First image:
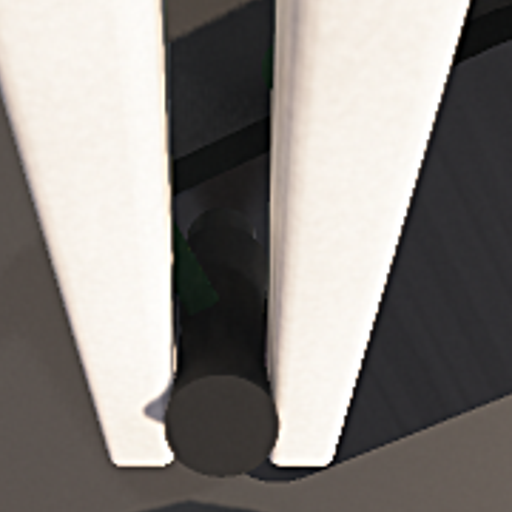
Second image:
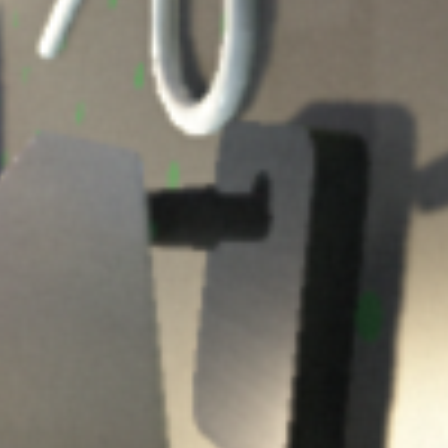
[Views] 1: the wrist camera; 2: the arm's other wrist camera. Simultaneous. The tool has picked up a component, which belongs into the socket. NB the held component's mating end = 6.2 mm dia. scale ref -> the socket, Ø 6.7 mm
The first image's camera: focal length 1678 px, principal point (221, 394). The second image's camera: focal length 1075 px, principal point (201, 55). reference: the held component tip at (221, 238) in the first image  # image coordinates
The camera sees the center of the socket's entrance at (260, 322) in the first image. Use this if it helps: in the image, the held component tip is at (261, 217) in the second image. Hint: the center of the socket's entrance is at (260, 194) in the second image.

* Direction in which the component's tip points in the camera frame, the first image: [0.00, -0.46, 0.89]
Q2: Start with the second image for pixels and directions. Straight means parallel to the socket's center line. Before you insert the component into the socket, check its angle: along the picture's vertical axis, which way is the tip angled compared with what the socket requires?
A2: Up
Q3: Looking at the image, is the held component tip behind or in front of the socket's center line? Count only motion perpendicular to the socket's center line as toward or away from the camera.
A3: In front
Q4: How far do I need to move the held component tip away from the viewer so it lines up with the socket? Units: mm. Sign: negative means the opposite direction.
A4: +11.6
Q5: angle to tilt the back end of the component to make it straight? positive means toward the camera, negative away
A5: -3°
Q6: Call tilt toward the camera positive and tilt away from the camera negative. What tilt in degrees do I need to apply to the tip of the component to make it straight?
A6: +3°
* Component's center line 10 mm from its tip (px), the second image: (190, 217)
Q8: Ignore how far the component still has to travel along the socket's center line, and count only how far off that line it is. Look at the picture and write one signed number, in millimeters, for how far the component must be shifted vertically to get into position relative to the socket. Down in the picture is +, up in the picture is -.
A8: -3.0 mm
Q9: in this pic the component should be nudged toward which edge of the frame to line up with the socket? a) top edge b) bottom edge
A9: a
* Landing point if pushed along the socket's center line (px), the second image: (295, 219)
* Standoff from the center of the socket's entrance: 4.8 mm
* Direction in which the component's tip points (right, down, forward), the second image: [0.91, 0.05, 0.40]
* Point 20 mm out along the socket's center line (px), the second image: (124, 182)
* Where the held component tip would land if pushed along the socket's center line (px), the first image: (223, 214)
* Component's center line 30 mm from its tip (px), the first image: (221, 392)
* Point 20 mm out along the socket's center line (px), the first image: (255, 439)
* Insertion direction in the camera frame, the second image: [0.93, 0.12, 0.34]
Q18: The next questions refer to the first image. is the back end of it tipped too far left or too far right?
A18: right
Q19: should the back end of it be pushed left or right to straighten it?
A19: left
